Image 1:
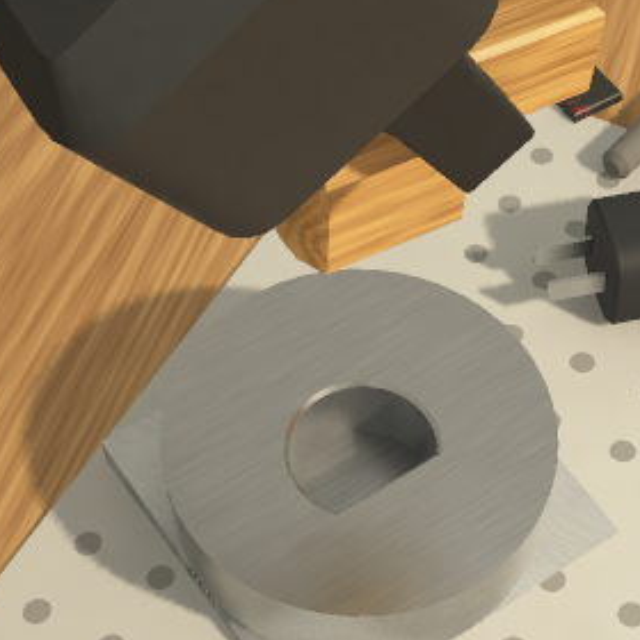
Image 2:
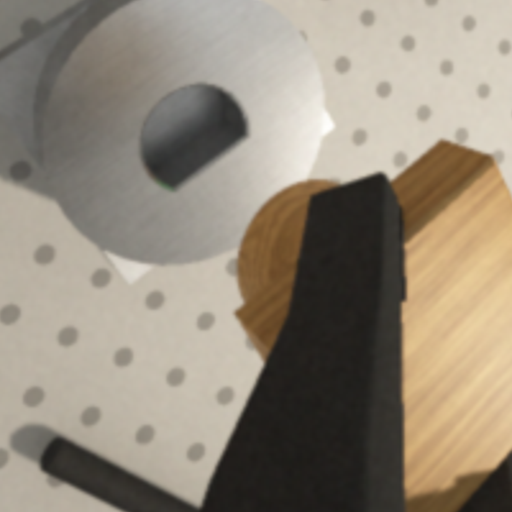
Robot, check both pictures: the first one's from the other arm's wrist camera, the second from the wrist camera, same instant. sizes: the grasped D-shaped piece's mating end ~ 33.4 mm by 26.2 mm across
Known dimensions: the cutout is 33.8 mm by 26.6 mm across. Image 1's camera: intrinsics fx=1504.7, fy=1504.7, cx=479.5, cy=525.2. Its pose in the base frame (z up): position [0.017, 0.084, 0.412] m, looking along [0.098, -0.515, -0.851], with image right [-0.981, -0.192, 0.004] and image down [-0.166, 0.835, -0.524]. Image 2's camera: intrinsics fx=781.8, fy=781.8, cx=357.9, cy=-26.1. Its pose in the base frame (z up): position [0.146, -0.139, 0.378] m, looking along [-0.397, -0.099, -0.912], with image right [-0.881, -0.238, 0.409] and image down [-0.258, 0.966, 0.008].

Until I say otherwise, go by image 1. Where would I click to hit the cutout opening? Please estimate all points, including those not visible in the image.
(363, 448)

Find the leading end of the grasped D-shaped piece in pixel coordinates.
(367, 209)

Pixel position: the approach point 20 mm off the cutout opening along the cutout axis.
(364, 403)

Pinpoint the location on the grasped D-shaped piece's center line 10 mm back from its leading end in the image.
(370, 167)

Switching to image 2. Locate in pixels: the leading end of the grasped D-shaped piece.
(308, 255)

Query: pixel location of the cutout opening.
(196, 139)

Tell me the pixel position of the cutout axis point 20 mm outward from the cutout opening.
(215, 159)

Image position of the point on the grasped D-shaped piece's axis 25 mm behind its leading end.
(366, 297)

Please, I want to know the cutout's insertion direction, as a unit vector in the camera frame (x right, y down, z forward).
[-0.47, -0.11, 0.88]

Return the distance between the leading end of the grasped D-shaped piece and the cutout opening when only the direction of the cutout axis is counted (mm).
86

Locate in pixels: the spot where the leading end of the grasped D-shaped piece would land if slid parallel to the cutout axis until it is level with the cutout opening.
(196, 138)

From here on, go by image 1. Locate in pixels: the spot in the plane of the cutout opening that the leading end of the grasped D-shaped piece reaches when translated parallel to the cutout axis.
(363, 448)

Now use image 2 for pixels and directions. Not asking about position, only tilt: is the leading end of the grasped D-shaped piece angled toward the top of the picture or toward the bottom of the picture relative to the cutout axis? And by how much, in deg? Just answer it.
5° down

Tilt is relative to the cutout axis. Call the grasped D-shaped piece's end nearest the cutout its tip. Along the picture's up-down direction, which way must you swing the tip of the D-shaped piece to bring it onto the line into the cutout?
Upward

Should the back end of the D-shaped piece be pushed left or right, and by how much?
Left, 3°

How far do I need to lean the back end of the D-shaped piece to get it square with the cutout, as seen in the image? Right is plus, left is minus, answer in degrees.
-3°

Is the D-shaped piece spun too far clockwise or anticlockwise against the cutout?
clockwise

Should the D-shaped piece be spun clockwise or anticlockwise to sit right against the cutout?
anticlockwise
